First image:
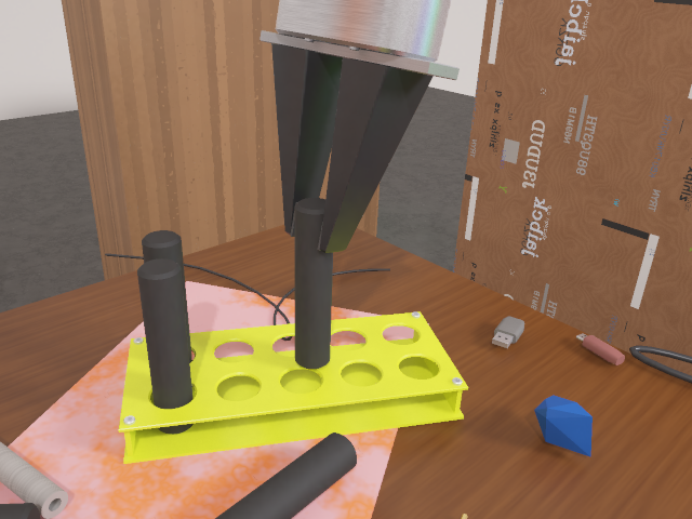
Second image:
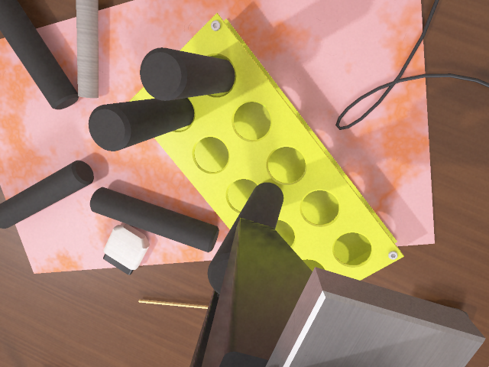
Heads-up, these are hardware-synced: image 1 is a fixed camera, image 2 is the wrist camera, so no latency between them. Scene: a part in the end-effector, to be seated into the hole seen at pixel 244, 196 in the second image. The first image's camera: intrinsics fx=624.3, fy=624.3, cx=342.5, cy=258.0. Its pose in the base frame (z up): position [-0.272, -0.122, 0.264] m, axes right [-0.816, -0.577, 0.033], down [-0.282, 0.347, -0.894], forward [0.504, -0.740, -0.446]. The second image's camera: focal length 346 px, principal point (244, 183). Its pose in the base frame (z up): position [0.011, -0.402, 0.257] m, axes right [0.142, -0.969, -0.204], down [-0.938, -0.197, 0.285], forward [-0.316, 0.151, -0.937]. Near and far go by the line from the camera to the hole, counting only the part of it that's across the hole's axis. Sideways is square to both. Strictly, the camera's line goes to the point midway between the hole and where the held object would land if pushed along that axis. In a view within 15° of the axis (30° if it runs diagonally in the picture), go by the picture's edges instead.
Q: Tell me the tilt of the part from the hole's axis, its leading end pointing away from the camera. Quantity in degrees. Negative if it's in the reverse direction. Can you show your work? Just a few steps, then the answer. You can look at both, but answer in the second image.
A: If it were straight, the part would be seen about 20° from end-on
It's seen about 20° from end-on
Its back end leans 20 - 20 = 0°
So: 0
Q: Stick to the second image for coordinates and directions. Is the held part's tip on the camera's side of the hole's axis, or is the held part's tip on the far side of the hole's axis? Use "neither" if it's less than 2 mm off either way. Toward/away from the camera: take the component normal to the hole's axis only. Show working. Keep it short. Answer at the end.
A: The second image: leading end at (268, 196), hole at (244, 196)
The first image: leading end at (312, 360), hole at (301, 379)
Let g be the gap along the axis, d the offset away from the second image's camera, and s the offset to the right in the second image
s ≈ 14.9 mm
In the second image it looks -8.9 mm out along the axis: 0.38 g + 0.92 d - 0.07 s = -8.9
In the first image it looks 11.6 mm out along the axis: 0.79 g - 0.51 d + 0.34 s = 11.6
Solving: g = 2.2 mm, d = -9.4 mm
So: Camera's side
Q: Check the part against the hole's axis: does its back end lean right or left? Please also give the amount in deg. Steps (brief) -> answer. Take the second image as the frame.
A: Leading end at (268, 196)
30 mm back along its center line: (261, 212)
If it were straight, that would be at (261, 212)
The difference has a component of 0.0 px right
At about 1.6 px/mm, that's 0.0 / 1.6 = 0.0 mm
Its back end leans asin(0.0 / 30) = 0° that way
So: 0 deg
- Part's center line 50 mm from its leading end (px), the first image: (313, 292)
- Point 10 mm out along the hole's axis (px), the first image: (301, 365)
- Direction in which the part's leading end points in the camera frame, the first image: [-0.03, 0.89, 0.45]
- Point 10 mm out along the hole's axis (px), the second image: (241, 201)
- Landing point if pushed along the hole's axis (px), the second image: (268, 195)
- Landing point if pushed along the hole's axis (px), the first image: (312, 363)
